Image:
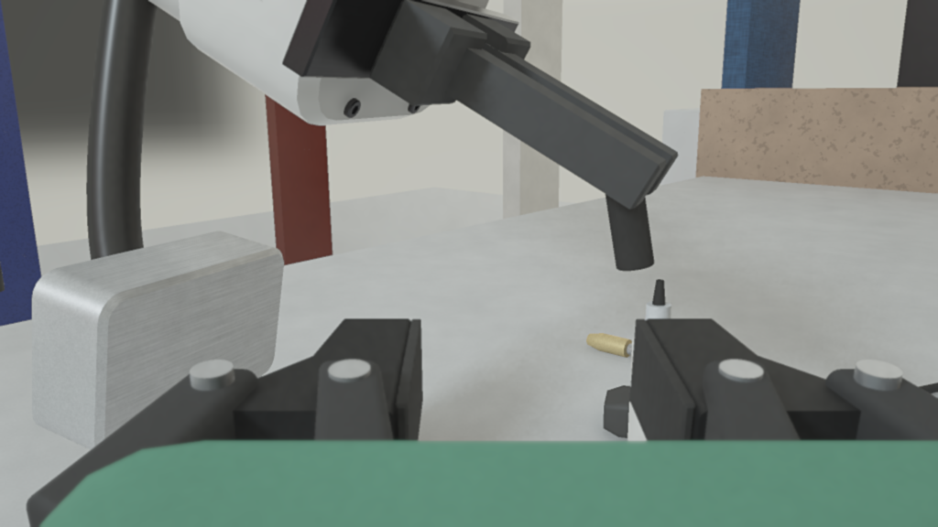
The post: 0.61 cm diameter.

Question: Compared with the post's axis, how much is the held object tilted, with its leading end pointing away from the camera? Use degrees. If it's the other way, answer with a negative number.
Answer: -1

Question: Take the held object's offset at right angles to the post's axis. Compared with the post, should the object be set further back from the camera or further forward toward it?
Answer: Further forward

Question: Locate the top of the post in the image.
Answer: (660, 280)

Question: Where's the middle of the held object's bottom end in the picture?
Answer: (635, 266)

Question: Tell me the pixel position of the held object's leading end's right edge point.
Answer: (654, 264)

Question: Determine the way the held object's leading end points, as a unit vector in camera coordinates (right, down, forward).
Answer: [0.18, 0.97, 0.18]

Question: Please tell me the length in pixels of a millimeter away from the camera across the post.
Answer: 1.1

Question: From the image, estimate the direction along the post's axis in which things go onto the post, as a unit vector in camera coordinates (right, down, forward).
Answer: [0.01, 0.97, 0.23]

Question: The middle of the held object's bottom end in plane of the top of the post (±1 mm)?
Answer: Yes

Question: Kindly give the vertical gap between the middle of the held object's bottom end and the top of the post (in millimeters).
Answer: 0.9 mm

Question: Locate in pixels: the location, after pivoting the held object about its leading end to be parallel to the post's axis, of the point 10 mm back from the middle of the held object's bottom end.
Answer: (637, 225)

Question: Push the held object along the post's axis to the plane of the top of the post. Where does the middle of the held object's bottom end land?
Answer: (635, 270)
